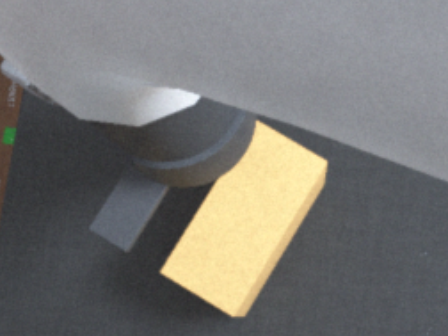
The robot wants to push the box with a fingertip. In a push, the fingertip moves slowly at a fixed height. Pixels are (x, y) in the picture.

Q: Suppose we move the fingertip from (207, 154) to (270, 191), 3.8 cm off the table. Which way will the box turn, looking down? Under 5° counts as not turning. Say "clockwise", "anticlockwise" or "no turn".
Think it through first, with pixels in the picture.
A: In the picture, it goes mostly right.
The center of mass is at (249, 224).
The push's line passes above the center of mass.
Pushing right, above the center of mass, turns it clockwise.
Answer: clockwise
